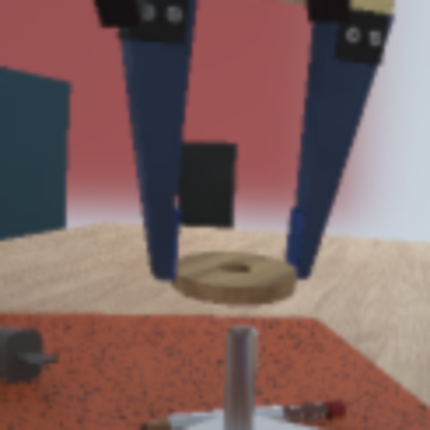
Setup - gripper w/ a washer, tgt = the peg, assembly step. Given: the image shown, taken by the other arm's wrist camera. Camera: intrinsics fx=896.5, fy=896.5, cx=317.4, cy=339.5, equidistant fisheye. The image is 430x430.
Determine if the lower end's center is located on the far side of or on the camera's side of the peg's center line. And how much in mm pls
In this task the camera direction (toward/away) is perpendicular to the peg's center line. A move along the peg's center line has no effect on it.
Can't tell exactly from this view: probably between 7.0 mm to the camera's side and 19.0 mm to the far side. I'd look again from closer, or from another side.
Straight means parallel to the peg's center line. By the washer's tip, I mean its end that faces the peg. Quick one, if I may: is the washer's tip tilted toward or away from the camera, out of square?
Away
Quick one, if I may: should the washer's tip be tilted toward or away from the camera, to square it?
Toward
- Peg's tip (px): [242, 327]
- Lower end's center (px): [233, 285]
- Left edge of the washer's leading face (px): [171, 282]
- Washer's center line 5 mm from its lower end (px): [234, 271]
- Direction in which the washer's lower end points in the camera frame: [-0.09, 0.93, 0.35]
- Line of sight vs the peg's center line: 79.5°
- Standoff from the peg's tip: 13.4 mm
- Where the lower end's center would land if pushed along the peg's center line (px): [231, 326]
